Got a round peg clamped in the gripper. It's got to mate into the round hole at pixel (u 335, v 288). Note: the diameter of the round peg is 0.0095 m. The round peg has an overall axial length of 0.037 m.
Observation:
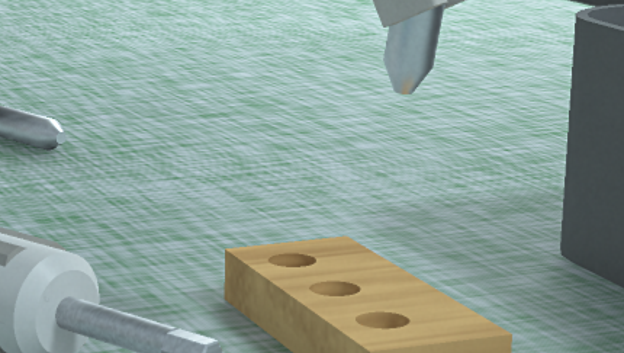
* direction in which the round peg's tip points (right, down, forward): [-0.08, 0.89, 0.44]
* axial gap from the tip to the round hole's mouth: 43.2 mm
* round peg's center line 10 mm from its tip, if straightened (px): (405,39)
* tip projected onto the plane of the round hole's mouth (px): (395,306)

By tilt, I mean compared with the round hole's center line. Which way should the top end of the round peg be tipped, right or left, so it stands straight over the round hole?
It should be tipped left.

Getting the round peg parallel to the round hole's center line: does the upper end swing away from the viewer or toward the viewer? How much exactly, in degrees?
7 deg away

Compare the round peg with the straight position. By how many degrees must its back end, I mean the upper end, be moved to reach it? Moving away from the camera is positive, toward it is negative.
+7°

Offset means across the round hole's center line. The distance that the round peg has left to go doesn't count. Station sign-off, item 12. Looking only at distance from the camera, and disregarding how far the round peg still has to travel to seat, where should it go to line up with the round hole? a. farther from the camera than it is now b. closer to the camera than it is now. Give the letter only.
a

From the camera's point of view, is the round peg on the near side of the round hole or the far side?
The near side.
